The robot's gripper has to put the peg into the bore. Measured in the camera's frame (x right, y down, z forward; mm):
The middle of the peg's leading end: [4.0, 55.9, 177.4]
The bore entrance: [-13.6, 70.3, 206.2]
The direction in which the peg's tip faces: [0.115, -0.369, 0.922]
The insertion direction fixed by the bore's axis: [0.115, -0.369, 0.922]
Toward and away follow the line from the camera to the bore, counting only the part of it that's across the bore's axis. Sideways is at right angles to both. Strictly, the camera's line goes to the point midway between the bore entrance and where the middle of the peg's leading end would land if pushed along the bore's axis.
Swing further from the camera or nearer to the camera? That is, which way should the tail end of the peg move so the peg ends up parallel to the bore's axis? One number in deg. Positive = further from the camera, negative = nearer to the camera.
0
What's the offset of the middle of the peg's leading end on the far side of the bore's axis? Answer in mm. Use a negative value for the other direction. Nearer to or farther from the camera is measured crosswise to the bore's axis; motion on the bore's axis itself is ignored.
-27.2
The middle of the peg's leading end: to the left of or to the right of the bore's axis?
right
